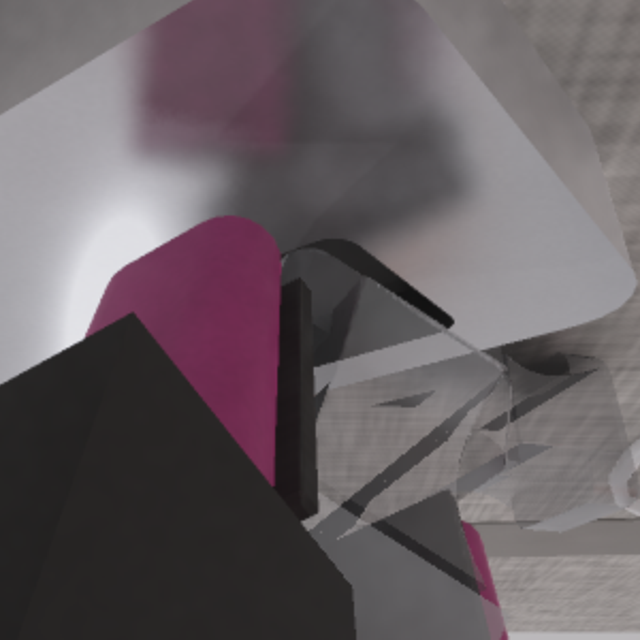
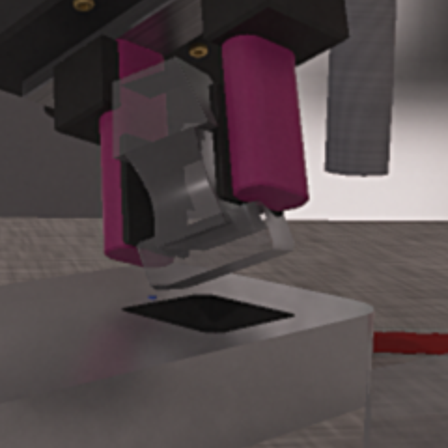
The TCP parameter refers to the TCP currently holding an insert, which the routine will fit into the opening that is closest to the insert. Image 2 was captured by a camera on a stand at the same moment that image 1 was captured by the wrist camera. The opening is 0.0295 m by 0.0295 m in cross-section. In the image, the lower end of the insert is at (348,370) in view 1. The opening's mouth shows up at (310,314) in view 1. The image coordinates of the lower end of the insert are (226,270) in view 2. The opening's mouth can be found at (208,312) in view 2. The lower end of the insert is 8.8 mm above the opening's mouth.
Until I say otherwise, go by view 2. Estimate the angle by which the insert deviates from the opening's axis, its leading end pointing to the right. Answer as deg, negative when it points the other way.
21
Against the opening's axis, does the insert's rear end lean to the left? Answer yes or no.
Yes
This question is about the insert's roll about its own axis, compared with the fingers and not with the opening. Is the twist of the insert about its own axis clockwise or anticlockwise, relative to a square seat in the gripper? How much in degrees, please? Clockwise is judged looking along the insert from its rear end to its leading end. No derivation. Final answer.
Anticlockwise, 28 deg
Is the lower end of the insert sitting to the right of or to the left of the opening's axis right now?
Right
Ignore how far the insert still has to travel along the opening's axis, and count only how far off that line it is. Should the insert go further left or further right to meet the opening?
left
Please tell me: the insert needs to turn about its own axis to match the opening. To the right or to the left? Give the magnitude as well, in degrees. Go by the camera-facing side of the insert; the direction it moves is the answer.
Left, 28 deg
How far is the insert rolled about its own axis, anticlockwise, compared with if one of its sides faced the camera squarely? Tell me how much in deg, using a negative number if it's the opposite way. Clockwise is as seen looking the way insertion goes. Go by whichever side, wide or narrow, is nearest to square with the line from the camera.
-14
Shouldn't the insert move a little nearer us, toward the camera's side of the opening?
Yes
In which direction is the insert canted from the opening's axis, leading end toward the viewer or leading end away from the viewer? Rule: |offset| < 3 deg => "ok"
Toward
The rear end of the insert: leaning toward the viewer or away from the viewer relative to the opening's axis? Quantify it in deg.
Away, 16 deg
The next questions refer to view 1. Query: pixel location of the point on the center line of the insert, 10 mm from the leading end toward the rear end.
(325,439)
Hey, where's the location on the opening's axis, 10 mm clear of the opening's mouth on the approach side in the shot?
(310,390)
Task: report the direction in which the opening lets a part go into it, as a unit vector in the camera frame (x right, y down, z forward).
[0.00, -0.77, 0.63]
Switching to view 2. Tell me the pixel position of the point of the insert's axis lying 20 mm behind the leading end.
(198,186)
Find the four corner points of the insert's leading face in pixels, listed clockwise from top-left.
(151,290), (270,248), (295,250), (187,288)
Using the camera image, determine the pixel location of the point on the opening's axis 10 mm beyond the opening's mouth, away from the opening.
(210,267)
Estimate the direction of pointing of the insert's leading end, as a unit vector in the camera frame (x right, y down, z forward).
[0.31, 0.93, -0.19]
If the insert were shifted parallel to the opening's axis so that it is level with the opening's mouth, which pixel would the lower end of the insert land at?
(224,308)
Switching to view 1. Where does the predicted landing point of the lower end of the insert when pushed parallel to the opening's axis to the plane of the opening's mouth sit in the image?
(345,302)
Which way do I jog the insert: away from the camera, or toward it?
away
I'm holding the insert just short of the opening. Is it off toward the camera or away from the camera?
It's off toward the camera.
